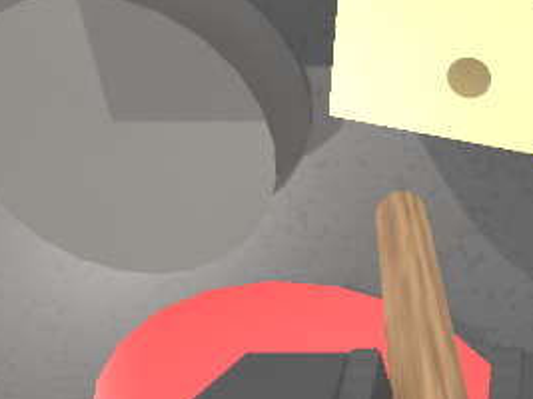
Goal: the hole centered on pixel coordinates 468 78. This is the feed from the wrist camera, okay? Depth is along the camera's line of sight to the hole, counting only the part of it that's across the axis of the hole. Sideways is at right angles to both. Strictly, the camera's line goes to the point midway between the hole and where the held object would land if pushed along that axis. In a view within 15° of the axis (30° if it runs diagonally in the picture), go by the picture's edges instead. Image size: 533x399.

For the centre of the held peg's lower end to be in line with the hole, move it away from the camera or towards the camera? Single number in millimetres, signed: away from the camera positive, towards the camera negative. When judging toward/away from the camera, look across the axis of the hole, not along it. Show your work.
Tip at x=401, y=214, hole at x=468, y=78
Gap along the axis ≈ 26.5 mm
Pushed straight in, it lands at x=436, y=117
Its miss has a component of 47.9 px away from the camera
Scale that way ≈ 6.36 px/mm
Offset = 47.9 / 6.36 = 7.5 mm
Answer: -7.5
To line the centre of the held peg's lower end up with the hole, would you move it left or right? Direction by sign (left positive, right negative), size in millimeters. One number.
-2.5
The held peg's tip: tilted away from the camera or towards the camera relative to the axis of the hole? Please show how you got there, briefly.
Tip at x=401, y=214
30 mm back along its center line: x=421, y=345
If it were straight, that would be at x=334, y=397
The difference has a component of 62.8 px towards the camera
At about 8.87 px/mm, that's 62.8 / 8.87 = 7.1 mm
Its back end leans asin(7.1 / 30) = 14° that way, so its tip points away from the camera
Answer: Away
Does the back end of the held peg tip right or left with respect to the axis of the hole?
Right
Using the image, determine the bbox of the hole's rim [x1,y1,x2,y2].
[446, 57, 491, 98]
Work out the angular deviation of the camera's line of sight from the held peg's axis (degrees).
22
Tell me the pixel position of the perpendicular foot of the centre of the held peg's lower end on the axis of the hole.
x=440, y=168
